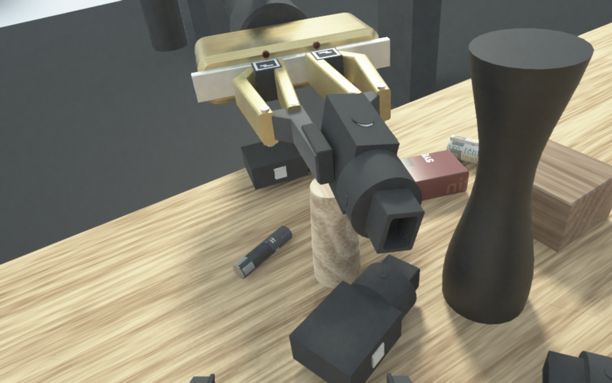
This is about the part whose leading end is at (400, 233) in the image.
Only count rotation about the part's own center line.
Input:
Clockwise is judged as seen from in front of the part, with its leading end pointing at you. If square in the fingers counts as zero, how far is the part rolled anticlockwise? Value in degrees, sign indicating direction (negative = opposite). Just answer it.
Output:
-11
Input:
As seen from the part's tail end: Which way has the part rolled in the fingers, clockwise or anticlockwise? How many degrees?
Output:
Anticlockwise, 11 degrees
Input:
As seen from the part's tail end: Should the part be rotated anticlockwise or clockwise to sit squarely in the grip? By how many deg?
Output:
Clockwise, 11 degrees
